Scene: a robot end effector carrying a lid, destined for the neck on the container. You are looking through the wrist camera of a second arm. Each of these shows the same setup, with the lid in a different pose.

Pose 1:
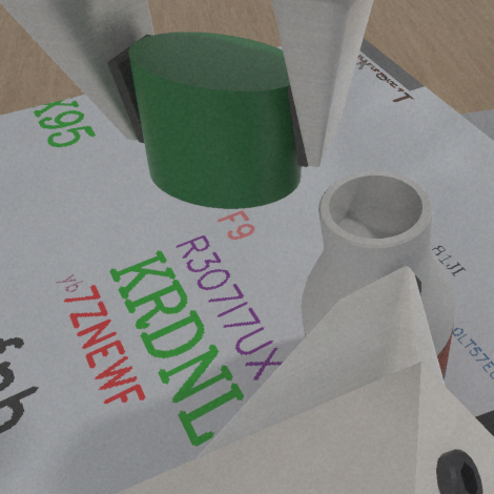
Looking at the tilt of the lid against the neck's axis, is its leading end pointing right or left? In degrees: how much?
left, 11 deg
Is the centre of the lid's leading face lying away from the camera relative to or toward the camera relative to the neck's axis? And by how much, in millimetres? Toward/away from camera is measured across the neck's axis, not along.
away, 10 mm
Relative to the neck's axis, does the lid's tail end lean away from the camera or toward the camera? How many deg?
away, 9 deg
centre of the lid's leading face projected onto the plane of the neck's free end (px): [236, 195]

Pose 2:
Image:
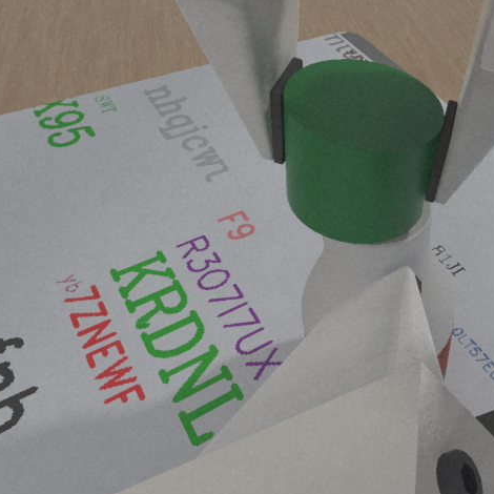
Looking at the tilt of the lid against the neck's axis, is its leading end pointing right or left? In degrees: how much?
left, 8 deg
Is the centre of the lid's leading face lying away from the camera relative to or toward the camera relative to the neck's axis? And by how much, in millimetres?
0 mm
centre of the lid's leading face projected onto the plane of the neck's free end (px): [357, 206]

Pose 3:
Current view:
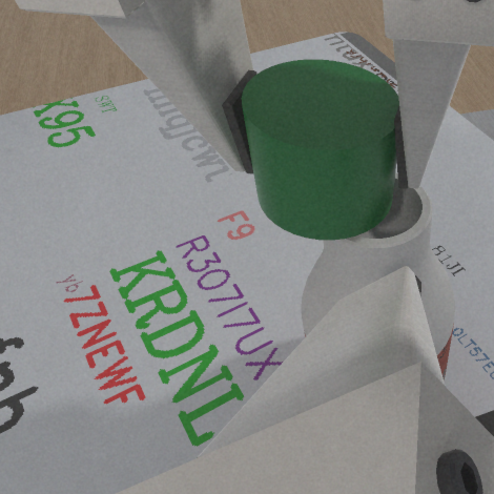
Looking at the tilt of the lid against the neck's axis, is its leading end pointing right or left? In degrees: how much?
left, 4 deg
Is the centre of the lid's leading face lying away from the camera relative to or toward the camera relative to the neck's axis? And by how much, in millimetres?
away, 4 mm
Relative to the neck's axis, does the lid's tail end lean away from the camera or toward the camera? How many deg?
toward, 2 deg
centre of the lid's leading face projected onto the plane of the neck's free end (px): [327, 197]

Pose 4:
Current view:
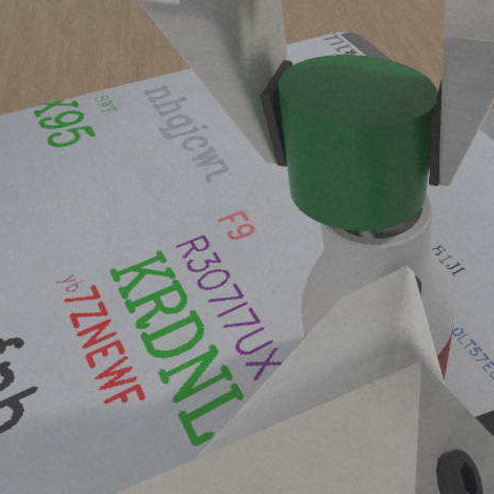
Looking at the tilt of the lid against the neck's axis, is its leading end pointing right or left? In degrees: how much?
left, 3 deg
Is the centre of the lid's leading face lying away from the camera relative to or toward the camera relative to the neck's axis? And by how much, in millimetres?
away, 1 mm
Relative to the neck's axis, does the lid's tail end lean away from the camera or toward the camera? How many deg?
away, 6 deg
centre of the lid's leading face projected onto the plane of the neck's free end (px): [360, 202]

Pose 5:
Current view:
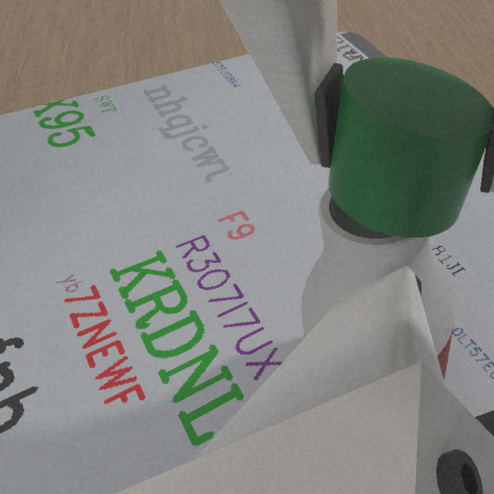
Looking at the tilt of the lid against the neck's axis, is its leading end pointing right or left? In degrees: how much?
left, 12 deg
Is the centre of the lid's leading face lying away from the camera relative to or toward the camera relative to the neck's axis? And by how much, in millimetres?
toward, 1 mm
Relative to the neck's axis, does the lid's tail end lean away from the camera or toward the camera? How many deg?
away, 5 deg
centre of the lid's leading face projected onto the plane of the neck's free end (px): [396, 207]
